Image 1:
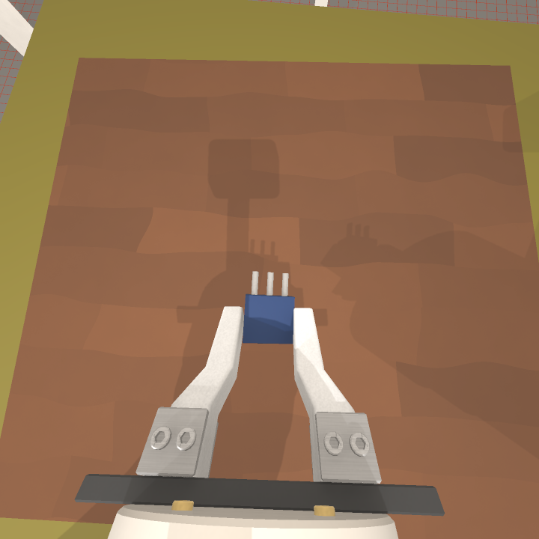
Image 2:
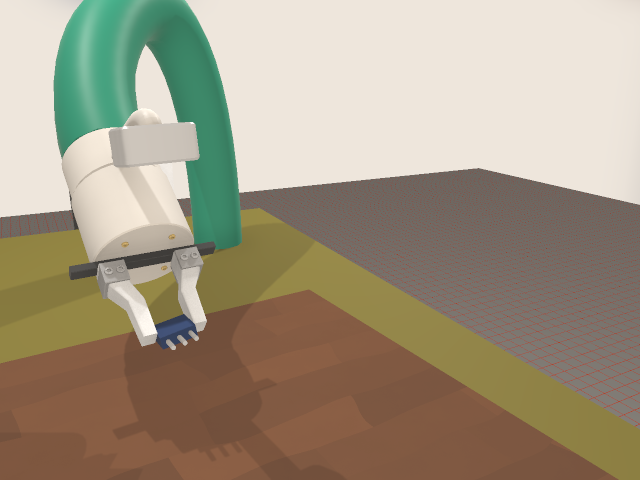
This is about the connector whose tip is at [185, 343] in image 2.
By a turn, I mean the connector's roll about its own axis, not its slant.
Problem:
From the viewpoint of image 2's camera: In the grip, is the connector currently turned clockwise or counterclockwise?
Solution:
Counterclockwise
